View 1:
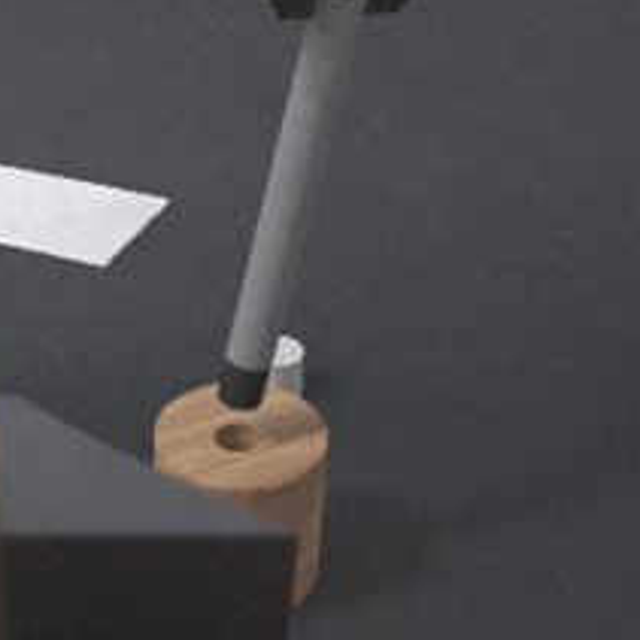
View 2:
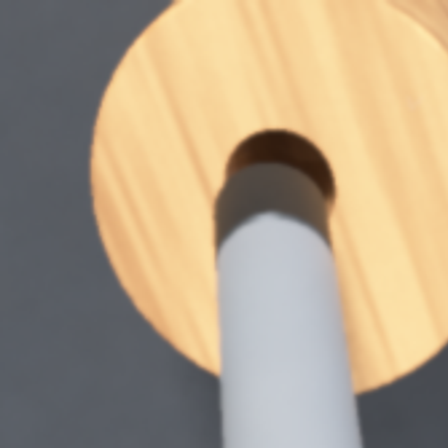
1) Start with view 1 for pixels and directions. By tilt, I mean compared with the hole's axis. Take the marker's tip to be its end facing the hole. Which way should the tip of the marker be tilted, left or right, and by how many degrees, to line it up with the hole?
Right, 12 degrees
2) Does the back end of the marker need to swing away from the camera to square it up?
No
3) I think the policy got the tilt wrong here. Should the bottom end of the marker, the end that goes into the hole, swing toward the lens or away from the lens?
away
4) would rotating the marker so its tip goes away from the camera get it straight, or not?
yes
